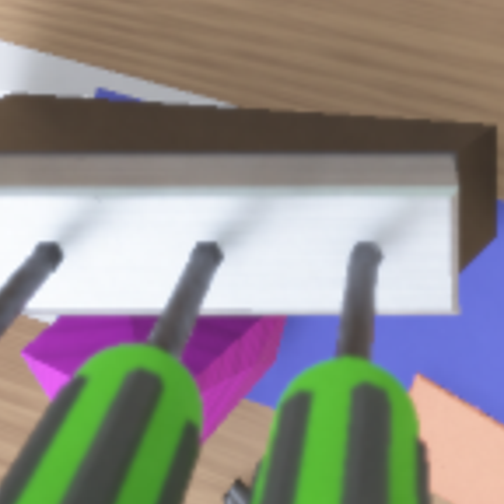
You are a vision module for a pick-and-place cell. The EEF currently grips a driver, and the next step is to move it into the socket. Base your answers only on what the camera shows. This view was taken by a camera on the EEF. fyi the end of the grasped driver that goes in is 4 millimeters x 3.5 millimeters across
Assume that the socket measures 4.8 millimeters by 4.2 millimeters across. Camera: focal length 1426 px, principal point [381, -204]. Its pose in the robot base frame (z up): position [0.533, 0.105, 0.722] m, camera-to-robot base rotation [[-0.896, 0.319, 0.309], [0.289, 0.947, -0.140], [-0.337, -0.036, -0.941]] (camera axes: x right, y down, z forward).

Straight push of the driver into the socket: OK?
Yes. It's lined up and straight, so guide it straight in.

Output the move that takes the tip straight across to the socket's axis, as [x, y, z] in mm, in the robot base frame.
[-0.3, 0.2, -0.1]

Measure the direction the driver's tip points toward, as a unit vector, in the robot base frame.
[0.31, -0.09, -0.95]

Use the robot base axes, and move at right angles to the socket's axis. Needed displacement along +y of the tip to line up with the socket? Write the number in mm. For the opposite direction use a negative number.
+0.2
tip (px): [363, 256]
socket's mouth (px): [366, 257]
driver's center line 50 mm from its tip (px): [349, 401]
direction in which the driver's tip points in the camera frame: [0.01, 0.05, 1.00]
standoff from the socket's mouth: 0.2 mm
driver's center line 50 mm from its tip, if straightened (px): [352, 405]
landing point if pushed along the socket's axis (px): [363, 256]
